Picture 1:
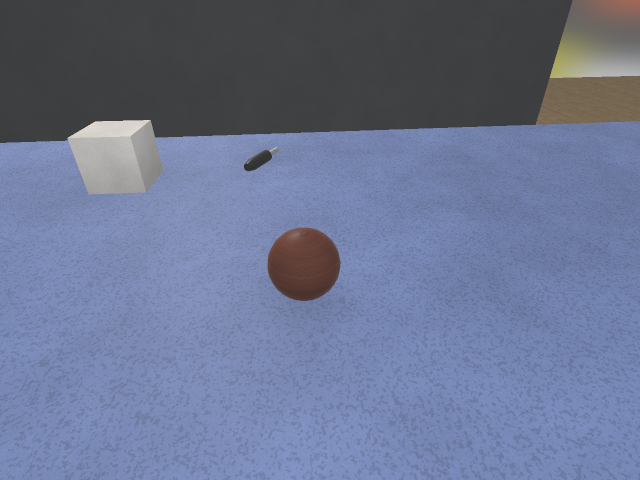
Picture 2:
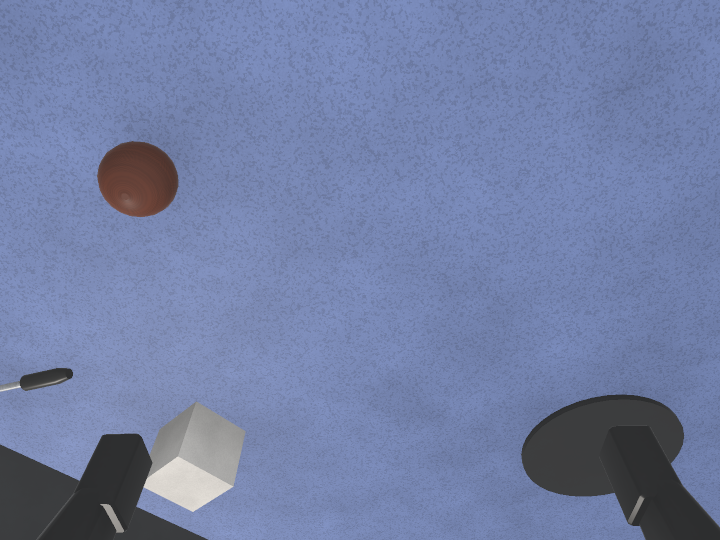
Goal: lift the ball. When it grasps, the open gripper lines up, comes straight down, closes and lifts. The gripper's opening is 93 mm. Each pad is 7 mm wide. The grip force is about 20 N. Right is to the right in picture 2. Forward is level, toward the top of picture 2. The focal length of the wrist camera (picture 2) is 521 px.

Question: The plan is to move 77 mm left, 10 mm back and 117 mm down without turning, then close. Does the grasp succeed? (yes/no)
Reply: no

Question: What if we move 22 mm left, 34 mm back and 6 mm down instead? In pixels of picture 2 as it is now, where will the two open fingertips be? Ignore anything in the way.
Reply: (101, 512) and (470, 507)

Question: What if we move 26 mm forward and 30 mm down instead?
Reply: (166, 260) and (582, 251)

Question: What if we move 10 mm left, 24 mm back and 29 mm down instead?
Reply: (165, 413) and (502, 407)
